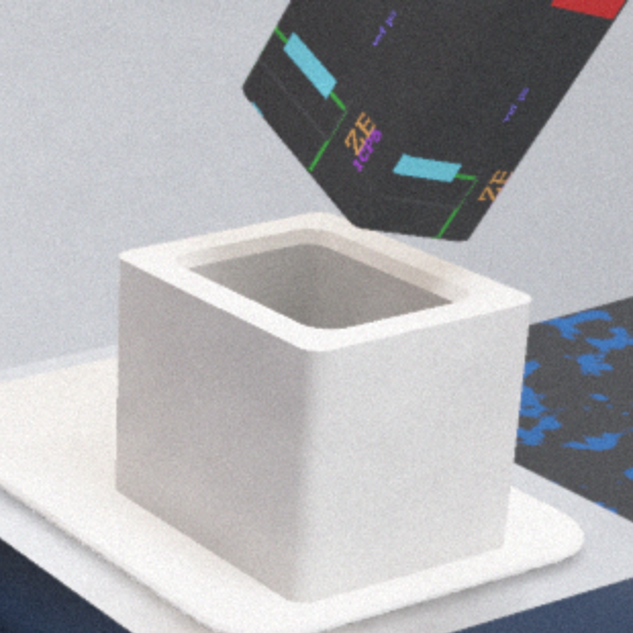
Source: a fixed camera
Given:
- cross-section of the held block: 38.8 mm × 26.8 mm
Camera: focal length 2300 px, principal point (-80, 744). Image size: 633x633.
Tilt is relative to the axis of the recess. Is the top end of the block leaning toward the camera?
Yes
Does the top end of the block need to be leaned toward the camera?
No
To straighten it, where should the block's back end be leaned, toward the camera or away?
It should be leaned away from the camera.
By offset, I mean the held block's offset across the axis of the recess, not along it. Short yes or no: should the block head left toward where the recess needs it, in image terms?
Yes
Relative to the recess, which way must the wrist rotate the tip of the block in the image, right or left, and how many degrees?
Right, 27 degrees
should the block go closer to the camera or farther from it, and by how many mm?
closer to the camera, 3.9 mm
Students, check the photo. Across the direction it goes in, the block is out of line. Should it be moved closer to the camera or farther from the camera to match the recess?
Closer
